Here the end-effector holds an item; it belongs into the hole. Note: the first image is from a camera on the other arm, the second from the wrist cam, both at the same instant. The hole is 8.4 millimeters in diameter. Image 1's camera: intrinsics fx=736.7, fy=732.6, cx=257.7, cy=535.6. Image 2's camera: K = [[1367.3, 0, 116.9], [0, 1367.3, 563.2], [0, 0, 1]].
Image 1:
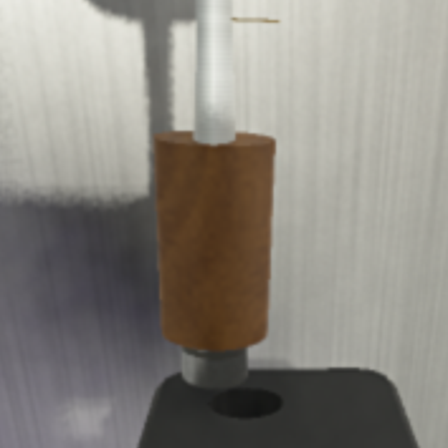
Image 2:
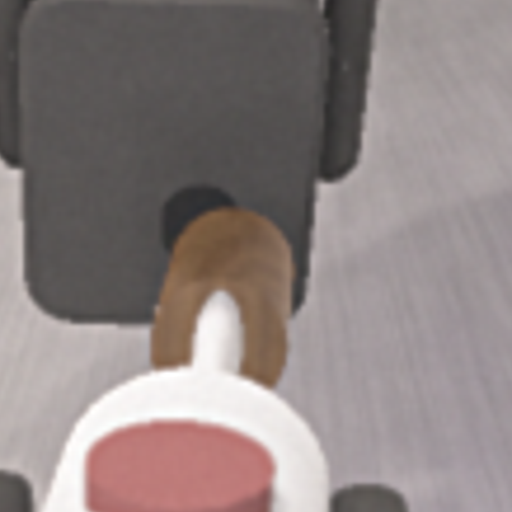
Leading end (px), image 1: (215, 376)
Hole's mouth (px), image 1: (246, 402)
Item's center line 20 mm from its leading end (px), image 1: (214, 184)
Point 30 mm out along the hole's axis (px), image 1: (237, 94)
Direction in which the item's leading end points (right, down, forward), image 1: [-0.03, 0.82, 0.57]
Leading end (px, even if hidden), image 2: (234, 253)
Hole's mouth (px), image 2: (200, 226)
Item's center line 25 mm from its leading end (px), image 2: (217, 353)
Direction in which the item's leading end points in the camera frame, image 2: [0.13, -0.52, 0.84]
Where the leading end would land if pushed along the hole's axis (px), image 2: (234, 244)
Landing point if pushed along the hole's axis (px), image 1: (216, 397)
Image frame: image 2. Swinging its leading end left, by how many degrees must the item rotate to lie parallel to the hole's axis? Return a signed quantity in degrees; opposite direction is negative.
2.8
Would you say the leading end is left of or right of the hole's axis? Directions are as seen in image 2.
Right
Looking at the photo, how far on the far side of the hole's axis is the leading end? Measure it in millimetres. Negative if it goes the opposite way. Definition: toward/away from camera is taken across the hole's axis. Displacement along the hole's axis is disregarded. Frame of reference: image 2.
1.7
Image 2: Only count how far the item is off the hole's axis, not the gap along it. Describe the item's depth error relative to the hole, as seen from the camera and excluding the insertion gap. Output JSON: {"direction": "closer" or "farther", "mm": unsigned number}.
{"direction": "farther", "mm": 1.7}
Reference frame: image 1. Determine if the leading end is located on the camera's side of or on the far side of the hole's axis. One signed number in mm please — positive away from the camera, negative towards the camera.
1.9
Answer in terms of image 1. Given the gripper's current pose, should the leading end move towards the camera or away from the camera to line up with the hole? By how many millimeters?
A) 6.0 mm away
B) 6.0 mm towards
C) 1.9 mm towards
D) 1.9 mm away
C
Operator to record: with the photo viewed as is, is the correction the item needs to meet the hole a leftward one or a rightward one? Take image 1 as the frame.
Rightward
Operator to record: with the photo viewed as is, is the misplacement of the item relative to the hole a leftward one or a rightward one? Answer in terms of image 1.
Leftward
